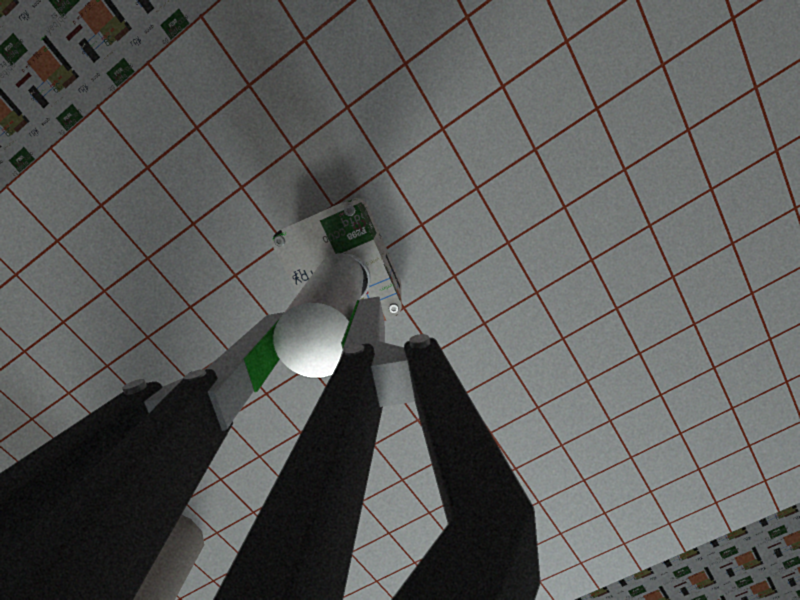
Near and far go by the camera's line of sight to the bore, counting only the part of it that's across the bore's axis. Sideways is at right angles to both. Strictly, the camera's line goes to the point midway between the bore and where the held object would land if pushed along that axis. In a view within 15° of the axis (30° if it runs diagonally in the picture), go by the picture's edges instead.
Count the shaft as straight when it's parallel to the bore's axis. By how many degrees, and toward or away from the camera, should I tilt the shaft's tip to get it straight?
3 degrees, toward the camera.
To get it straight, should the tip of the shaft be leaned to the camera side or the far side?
Lean it 3° to the camera side.
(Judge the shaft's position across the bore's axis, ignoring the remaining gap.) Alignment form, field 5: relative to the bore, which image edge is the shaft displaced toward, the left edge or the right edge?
Left edge
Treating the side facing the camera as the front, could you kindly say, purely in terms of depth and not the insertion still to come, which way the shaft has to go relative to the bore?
Toward the back
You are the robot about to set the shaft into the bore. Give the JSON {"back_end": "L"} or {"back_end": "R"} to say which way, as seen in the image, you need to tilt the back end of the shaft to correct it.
{"back_end": "L"}
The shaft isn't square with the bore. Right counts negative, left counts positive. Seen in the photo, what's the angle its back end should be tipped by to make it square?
3°
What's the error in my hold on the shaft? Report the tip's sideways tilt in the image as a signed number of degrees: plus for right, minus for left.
-3°
